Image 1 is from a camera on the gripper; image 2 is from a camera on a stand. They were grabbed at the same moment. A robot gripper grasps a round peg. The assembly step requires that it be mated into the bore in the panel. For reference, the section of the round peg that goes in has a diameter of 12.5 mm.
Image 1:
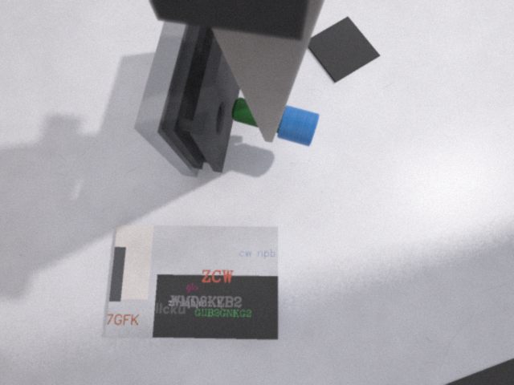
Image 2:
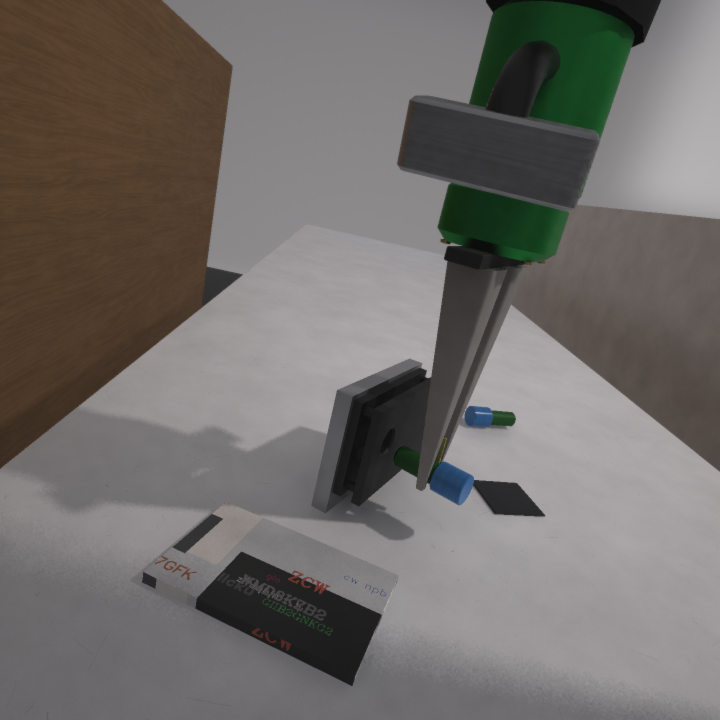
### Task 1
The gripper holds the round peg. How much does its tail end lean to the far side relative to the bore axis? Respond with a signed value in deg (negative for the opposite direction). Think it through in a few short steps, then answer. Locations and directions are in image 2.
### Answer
If it were straight, the round peg would be seen about 74° from end-on
It's seen about 68° from end-on
Its tail end leans 74 - 68 = 6° to the near side, so its tip points to the far side
Answer: -6
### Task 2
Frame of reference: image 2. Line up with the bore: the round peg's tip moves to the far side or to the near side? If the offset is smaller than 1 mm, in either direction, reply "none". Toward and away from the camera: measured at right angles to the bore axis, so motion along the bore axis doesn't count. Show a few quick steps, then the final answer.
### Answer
Image 2: tip at (398,454), bore at (388,441)
Image 1: tip at (234,108), bore at (220,119)
Let g be the gap along the axis, d the offset away from image 2's camera, and s the offset downward in image 2
s ≈ 3.9 mm
In image 2 it looks 8.0 mm out along the axis: 0.95 g + 0.3 d = 8.0
In image 1 it looks -6.6 mm across the axis (down is positive): -0.62 d + 0.78 s = -6.6
Solving: g = 3.5 mm, d = 15.6 mm
Answer: near side
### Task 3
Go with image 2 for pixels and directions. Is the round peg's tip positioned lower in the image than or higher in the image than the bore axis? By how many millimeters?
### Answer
lower, 3.9 mm
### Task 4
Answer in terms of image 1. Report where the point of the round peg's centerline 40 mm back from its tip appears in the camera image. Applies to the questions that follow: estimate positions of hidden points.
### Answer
(308,128)
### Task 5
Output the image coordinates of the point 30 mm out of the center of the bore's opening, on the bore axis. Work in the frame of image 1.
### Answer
(281,129)
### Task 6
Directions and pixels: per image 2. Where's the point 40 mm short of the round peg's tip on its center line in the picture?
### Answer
(460,487)
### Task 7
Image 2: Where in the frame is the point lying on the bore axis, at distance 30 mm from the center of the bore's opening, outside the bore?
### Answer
(438,464)
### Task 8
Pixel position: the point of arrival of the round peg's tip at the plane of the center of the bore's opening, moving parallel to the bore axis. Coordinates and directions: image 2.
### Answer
(392,451)
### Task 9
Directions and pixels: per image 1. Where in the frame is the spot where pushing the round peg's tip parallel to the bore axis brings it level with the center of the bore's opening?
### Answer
(228,107)
